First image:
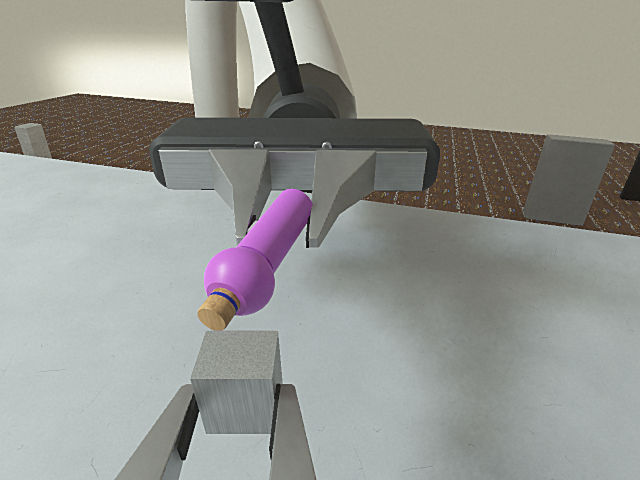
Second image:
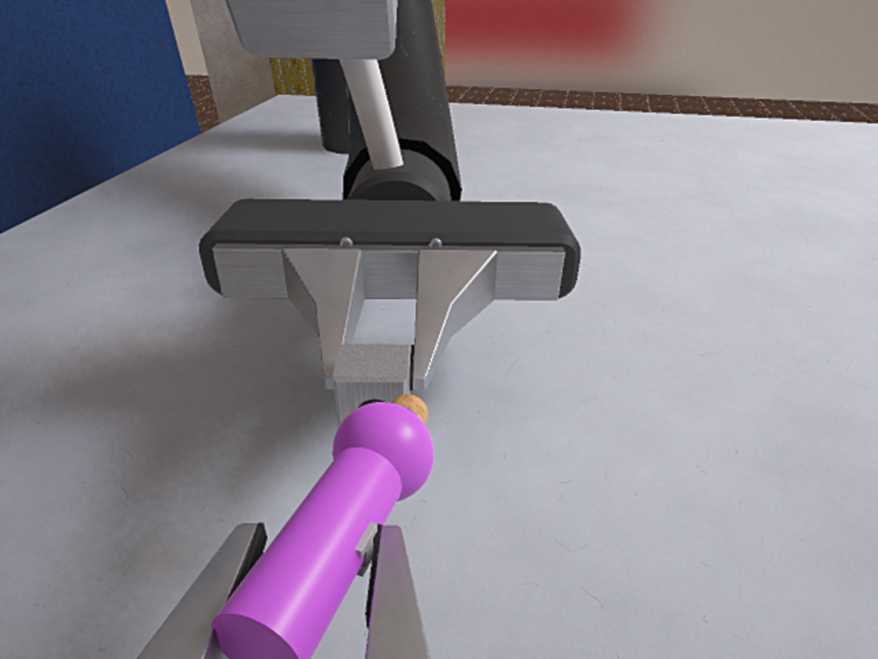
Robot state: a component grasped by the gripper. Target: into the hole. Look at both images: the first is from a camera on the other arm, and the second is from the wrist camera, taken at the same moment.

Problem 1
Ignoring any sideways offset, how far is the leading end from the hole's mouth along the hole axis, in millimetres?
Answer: 7 mm
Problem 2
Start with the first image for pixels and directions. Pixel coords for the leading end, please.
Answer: (211, 319)
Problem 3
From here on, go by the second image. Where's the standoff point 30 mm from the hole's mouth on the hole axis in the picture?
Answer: (363, 505)
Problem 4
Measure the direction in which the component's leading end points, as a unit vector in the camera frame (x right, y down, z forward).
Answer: [0.31, -0.44, 0.84]
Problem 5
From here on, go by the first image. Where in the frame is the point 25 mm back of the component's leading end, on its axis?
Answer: (251, 264)
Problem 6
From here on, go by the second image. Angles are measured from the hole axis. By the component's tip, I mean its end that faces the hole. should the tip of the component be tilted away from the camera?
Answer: no
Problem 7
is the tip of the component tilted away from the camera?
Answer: yes
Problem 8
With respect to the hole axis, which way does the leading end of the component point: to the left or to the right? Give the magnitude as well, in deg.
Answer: 19 degrees right
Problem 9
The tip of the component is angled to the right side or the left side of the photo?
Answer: It is angled to the right side.
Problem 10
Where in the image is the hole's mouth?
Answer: (375, 413)
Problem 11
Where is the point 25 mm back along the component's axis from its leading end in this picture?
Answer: (367, 477)
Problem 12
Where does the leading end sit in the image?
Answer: (410, 409)
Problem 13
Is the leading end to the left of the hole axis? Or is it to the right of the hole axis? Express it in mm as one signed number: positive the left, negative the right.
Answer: -9
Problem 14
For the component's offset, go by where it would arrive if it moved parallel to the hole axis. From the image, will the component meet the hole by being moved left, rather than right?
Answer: Yes
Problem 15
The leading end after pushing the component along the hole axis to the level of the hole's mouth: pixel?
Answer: (411, 391)
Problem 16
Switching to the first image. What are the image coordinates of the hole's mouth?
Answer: (244, 356)
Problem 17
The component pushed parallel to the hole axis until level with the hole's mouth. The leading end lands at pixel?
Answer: (205, 338)
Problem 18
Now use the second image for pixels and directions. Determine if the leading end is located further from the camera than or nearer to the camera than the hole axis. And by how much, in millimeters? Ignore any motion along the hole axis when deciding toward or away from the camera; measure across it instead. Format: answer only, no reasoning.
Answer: 8 mm nearer
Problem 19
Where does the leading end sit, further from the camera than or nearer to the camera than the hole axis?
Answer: Nearer
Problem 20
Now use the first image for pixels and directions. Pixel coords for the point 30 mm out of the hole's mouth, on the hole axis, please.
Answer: (258, 286)
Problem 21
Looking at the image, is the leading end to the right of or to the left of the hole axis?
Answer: Left
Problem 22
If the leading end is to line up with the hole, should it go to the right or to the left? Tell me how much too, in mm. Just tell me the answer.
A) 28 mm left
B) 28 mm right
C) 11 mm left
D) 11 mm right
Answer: D
